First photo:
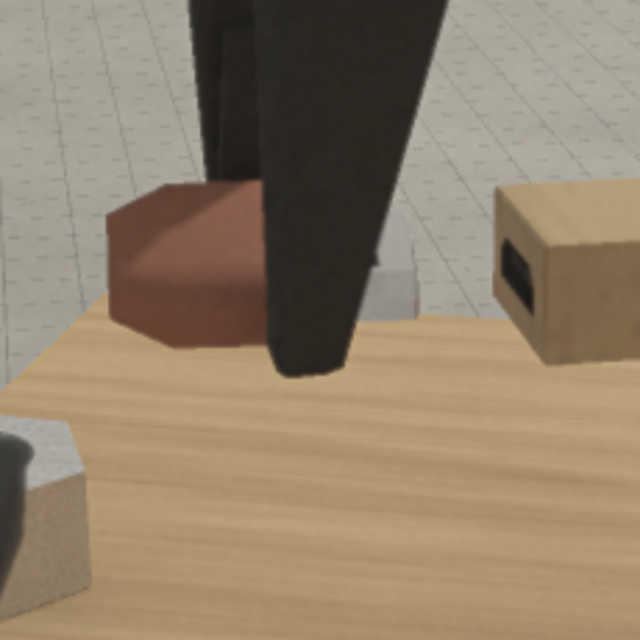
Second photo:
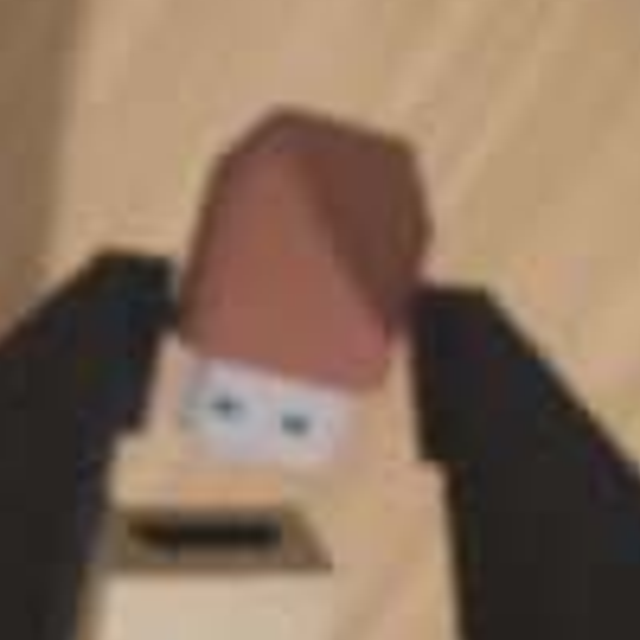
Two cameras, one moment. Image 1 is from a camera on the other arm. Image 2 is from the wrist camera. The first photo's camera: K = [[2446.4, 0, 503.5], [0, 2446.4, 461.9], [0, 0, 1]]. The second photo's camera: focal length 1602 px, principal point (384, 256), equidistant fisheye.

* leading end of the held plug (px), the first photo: (411, 258)
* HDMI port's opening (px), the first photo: (517, 273)
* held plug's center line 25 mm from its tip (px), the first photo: (157, 265)
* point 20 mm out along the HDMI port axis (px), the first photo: (319, 285)
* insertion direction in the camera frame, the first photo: [0.97, -0.08, 0.22]
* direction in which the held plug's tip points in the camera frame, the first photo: [0.99, -0.04, 0.14]
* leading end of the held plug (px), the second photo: (248, 447)
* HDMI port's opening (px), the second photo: (209, 537)
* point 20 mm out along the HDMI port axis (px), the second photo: (247, 339)
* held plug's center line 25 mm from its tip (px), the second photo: (327, 183)
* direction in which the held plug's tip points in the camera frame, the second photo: [-0.29, 0.91, 0.31]
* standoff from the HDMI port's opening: 10.5 mm
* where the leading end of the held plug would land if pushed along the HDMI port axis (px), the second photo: (228, 547)
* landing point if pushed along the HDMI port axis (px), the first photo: (514, 252)
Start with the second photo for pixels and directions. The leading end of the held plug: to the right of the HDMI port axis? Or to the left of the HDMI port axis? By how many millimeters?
right, 1.9 mm
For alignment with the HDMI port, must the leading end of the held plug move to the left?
yes
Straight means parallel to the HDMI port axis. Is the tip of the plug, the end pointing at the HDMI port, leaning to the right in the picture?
No
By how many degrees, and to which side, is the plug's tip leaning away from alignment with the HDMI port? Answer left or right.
4.8 degrees, left
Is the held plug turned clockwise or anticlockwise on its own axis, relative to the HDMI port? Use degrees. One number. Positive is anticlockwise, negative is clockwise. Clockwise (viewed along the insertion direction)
-19.5
